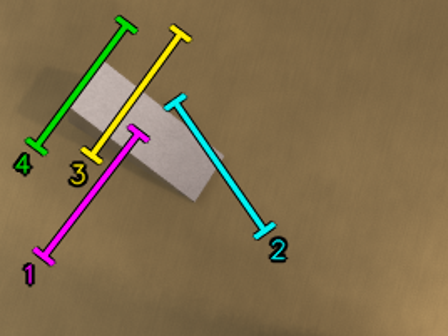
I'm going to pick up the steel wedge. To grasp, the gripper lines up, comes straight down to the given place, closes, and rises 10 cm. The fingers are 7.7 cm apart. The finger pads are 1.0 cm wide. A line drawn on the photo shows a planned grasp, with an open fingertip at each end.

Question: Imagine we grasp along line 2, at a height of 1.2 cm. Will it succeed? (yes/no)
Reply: no
